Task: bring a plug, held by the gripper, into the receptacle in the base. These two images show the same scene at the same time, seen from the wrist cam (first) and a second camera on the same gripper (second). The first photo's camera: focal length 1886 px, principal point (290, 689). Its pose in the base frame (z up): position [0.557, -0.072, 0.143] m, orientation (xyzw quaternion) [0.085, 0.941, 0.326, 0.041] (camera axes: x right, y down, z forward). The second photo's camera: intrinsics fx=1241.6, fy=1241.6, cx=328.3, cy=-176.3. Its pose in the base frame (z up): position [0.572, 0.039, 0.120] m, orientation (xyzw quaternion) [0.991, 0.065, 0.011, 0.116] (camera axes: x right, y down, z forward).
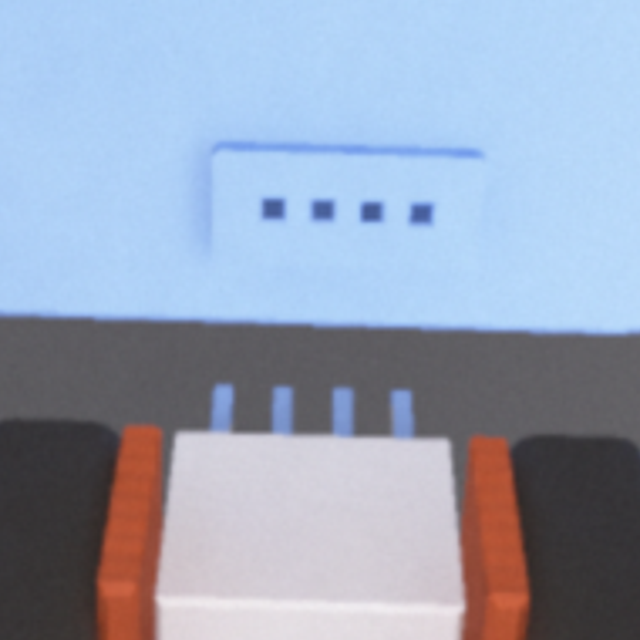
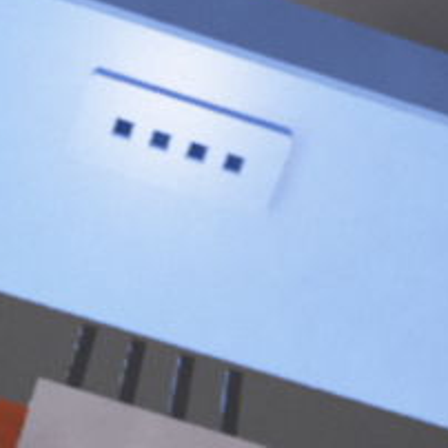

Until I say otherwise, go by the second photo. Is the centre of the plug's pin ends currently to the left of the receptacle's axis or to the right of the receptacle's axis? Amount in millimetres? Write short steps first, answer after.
Tip at (161, 354), receptacle at (178, 146)
Gap along the axis ≈ 27.3 mm
Pushed straight in, it lands at (199, 159)
Its miss has a component of 22.6 px right
Scale that way ≈ 11.07 px/mm
Offset = 22.6 / 11.07 = 2.0 mm
=> right, 2.0 mm
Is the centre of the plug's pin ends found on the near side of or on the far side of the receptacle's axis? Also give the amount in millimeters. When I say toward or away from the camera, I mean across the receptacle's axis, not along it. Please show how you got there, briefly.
The second photo: tip at (161, 354), receptacle at (178, 146)
The first photo: tip at (312, 396), receptacle at (347, 212)
Let g be the gap along the axis, d the offset away from the second photo's camera, and s the offset to the right in the second photo
s ≈ 2.0 mm
In the second photo it looks 13.8 mm out along the axis: 0.48 g + 0.88 d - 0.02 s = 13.8
In the first photo it looks 10.6 mm out along the axis: 0.41 g - 0.91 d + 0.07 s = 10.6
Solving: g = 27.3 mm, d = 0.8 mm
=> far side, 0.8 mm
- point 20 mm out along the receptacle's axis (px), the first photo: (347, 346)
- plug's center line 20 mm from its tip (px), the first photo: (309, 589)
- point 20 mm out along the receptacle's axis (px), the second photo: (148, 276)
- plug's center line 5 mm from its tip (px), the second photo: (151, 404)
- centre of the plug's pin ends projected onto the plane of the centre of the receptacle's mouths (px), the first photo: (317, 204)
